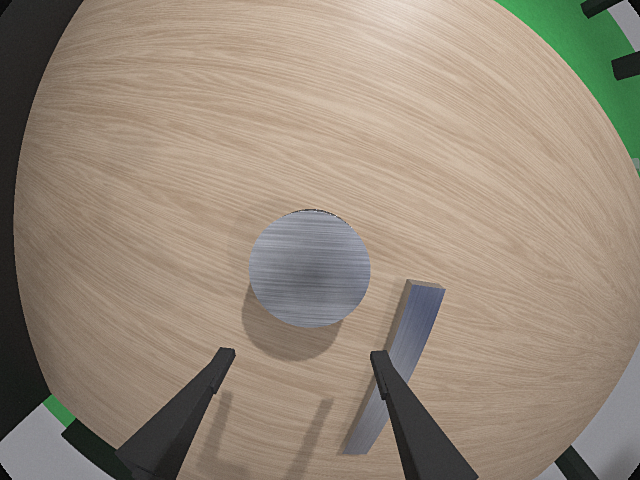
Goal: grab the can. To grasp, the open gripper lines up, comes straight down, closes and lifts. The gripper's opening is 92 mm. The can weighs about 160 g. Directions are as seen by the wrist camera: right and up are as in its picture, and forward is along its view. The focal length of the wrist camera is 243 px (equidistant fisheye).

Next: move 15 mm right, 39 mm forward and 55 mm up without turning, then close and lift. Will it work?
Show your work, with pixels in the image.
Open fingertips: (265, 268) and (381, 267)
Their height above the table: 12 mm
Way in: a finger hits the can at (249, 273).
Answer: No
